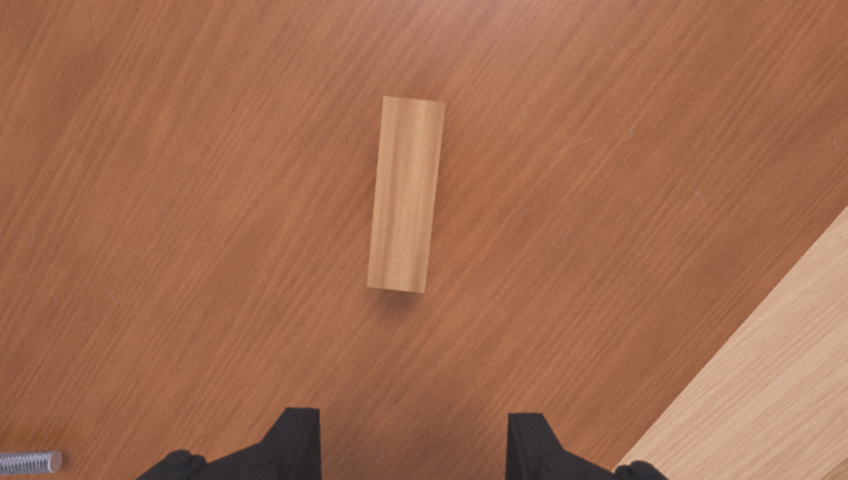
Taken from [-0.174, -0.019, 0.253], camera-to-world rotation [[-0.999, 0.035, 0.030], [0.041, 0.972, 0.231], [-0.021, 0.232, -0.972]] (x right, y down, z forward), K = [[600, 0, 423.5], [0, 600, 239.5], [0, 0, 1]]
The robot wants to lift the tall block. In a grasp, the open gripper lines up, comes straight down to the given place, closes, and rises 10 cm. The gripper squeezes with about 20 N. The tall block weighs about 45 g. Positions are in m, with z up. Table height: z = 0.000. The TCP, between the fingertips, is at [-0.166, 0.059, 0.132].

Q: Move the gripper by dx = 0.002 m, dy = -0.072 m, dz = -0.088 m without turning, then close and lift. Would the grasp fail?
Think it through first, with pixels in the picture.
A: Open fingertips: [347, 116] and [469, 118]
Their height above the table: 0.044 m
Way in: clear.
The fingers overlap it by 0.020 m from their tips.
Width at the pads: 0.019 m
Once gripped, the pads press on it head-on.
Weight: about 45 g
Center of mass: [409, 184], 0.025 m horizontally from the middle of where it's gripped
The pads can hold that.
Answer: No

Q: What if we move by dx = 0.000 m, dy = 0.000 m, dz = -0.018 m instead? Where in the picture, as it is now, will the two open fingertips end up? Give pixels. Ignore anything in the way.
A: [334, 411] and [498, 414]

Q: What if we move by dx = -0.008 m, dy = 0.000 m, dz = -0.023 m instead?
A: [368, 399] and [527, 403]

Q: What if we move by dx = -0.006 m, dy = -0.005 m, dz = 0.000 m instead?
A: [345, 430] and [532, 434]

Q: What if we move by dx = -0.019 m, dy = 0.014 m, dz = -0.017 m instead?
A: [411, 457] and [573, 461]

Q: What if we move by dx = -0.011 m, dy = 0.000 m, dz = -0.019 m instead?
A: [376, 407] and [540, 410]

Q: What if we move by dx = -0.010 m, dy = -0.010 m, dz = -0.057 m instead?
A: [383, 319] and [517, 322]

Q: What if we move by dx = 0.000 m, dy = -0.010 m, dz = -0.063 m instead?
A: [354, 312] and [483, 314]
